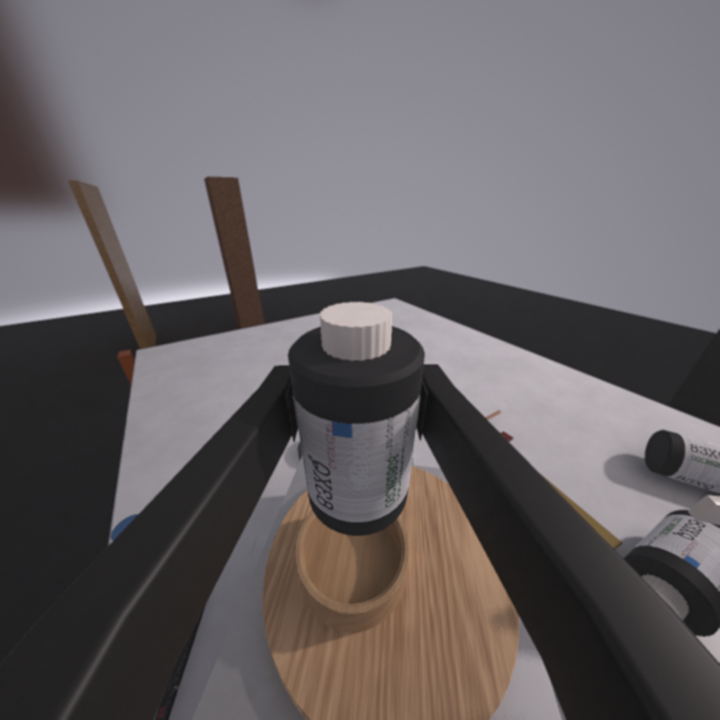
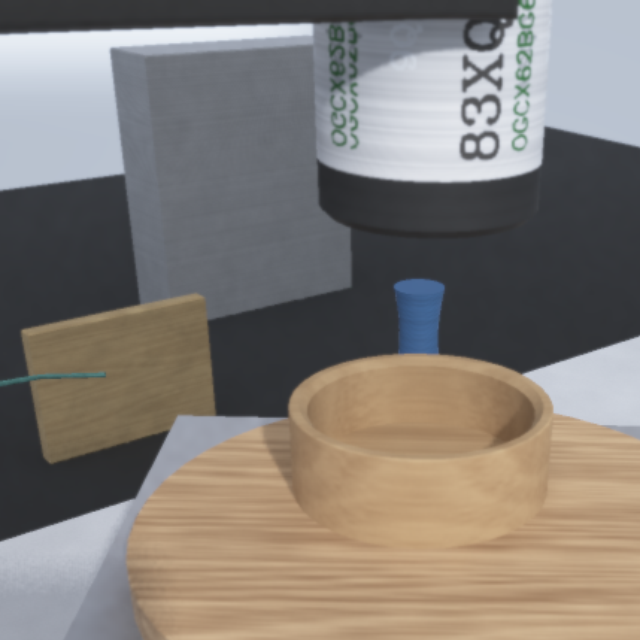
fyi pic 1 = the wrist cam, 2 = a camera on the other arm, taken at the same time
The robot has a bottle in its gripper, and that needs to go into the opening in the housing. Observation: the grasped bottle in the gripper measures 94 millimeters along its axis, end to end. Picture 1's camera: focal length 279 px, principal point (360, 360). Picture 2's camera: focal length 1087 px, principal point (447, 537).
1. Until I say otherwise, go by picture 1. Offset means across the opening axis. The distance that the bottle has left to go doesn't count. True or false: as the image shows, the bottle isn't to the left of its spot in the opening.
True

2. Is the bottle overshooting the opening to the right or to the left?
right
